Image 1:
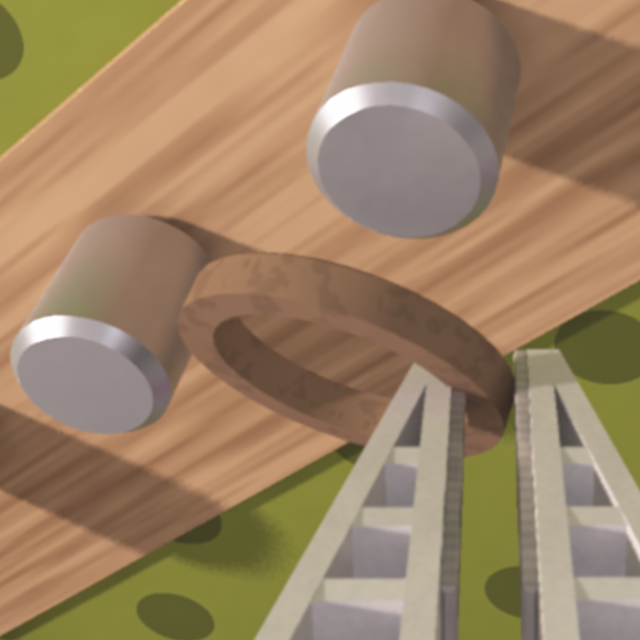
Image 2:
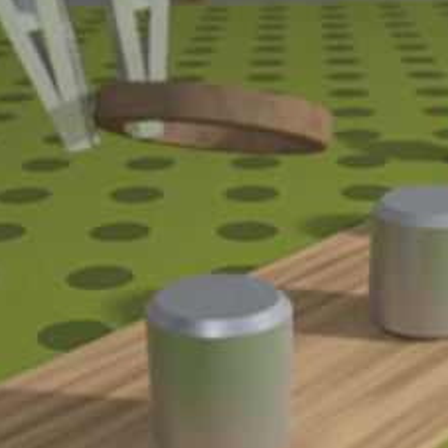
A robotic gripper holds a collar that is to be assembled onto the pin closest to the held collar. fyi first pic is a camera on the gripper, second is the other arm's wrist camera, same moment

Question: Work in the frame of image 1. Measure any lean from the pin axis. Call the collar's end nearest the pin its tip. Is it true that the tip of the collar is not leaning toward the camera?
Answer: No

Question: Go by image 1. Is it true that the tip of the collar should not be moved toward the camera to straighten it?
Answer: Yes

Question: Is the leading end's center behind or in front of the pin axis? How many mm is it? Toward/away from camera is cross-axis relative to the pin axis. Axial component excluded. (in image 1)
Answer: behind, 4 mm

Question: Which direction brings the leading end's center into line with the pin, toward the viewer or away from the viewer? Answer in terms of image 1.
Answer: toward

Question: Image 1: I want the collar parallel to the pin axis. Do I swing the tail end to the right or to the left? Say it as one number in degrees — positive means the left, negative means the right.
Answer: -4

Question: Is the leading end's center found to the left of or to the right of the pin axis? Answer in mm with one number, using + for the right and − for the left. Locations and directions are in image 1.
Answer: 1

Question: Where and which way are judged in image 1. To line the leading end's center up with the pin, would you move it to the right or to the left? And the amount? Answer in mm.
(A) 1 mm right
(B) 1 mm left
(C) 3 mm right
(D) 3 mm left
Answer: B
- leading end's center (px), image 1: [355, 341]
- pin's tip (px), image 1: [398, 173]
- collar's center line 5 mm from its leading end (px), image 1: [339, 382]
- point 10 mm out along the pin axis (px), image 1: [382, 224]
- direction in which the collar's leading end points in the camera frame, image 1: [0.28, -0.79, 0.55]
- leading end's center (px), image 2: [211, 137]
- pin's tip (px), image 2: [217, 295]
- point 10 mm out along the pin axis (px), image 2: [216, 237]
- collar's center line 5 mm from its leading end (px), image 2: [214, 105]
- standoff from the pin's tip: 25 mm
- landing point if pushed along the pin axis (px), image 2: [215, 286]
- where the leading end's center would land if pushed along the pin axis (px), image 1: [399, 200]

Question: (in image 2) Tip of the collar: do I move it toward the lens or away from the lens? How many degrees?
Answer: Away from the lens, 21°

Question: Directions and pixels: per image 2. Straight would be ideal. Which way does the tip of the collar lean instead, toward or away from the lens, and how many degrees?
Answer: Toward the lens, 21°
